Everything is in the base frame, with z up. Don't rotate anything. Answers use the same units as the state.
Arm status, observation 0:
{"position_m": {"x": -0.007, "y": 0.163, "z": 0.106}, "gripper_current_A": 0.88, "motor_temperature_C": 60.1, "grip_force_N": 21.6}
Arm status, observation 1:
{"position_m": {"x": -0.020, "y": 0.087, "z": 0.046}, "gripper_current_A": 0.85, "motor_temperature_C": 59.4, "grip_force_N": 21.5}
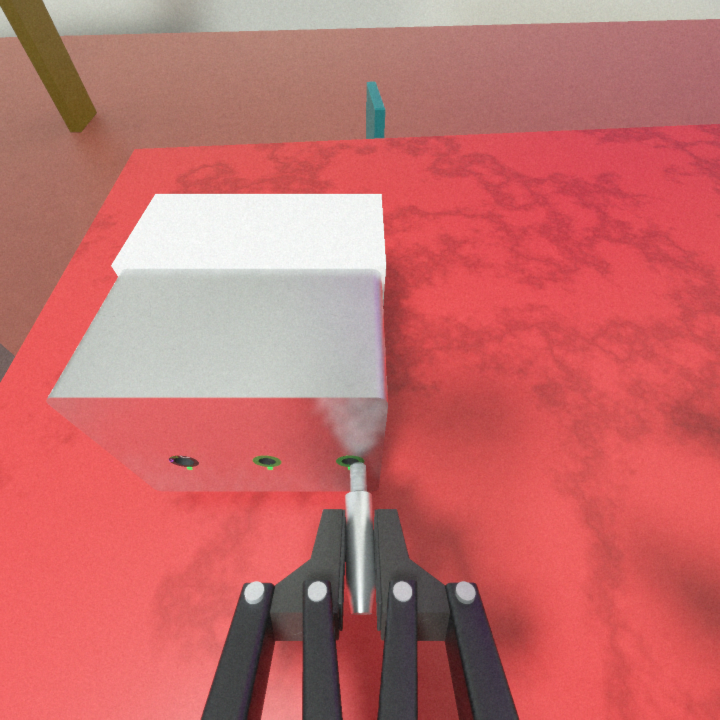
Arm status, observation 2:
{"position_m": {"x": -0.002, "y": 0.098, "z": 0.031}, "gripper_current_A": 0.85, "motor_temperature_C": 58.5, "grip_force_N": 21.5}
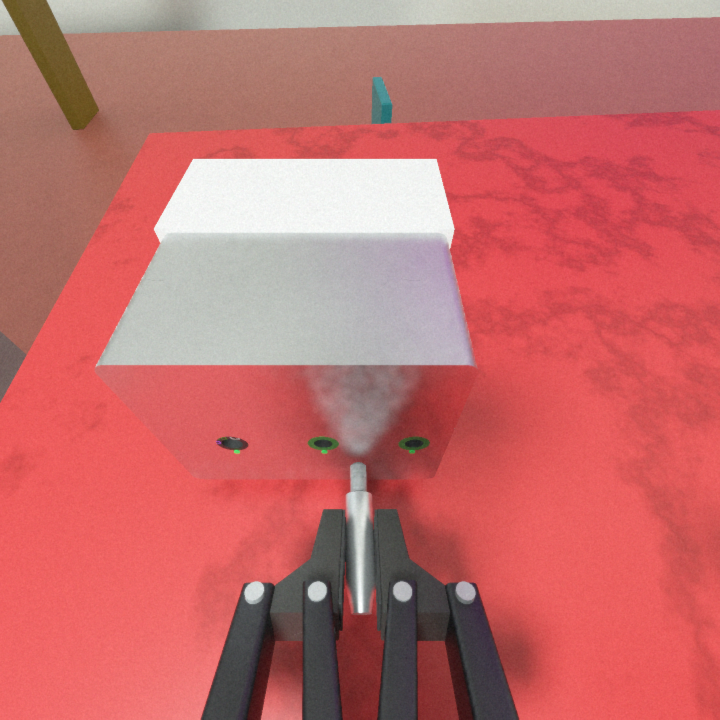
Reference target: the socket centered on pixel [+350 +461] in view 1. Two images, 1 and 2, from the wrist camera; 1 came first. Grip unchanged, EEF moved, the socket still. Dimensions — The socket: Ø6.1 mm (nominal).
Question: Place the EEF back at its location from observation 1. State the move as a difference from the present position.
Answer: {"x": -0.018, "y": -0.011, "z": 0.015}
